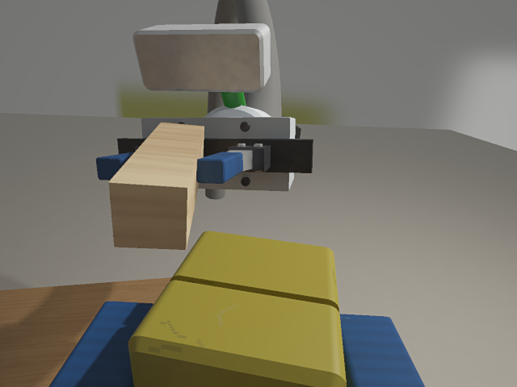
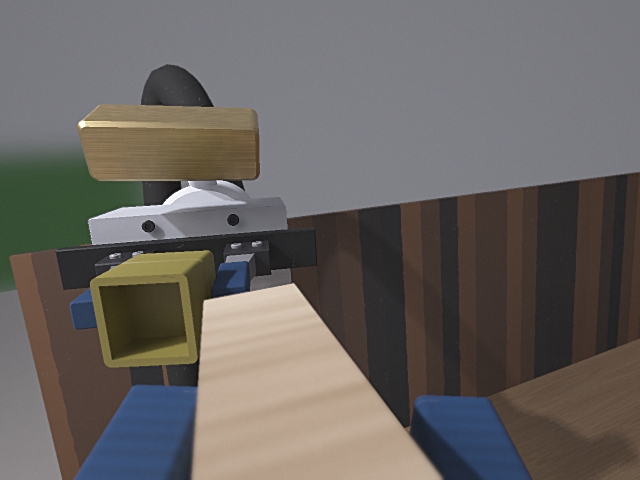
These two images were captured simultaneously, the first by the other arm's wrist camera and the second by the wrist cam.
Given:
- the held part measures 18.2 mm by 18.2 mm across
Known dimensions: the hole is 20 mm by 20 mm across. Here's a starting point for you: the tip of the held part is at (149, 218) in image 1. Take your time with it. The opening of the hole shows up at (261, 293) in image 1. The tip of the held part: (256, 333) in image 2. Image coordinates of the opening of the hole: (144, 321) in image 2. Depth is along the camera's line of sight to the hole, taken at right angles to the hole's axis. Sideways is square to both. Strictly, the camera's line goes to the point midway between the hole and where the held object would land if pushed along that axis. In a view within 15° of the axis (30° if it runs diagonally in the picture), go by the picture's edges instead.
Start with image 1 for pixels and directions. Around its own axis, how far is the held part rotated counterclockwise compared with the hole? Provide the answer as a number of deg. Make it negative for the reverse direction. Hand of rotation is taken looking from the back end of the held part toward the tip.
+3
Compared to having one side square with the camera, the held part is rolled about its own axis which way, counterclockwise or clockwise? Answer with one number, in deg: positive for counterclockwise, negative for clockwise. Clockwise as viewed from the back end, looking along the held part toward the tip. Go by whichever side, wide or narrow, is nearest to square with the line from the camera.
-21
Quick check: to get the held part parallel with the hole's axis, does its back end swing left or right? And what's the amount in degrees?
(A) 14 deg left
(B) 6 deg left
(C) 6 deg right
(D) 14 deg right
D
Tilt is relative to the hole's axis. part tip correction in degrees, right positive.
-14
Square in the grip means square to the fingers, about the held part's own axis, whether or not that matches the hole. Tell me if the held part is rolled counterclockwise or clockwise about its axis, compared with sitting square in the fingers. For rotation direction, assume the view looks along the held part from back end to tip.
Counterclockwise
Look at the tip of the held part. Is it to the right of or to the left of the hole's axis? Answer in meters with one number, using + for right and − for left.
-0.0291
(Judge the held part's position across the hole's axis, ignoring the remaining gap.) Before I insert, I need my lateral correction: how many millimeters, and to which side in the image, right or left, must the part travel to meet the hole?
29.1 mm, right
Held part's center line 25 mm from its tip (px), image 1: (166, 180)
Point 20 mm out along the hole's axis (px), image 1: (274, 240)
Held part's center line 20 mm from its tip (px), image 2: (270, 382)
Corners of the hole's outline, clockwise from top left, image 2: (98, 286), (179, 282), (189, 356), (111, 360)
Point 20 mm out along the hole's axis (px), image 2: (101, 363)
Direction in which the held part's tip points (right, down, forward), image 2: [-0.26, -0.16, 0.95]
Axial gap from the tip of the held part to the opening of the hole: 0.0167 m
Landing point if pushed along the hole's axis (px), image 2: (267, 303)
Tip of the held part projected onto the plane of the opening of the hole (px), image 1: (109, 255)
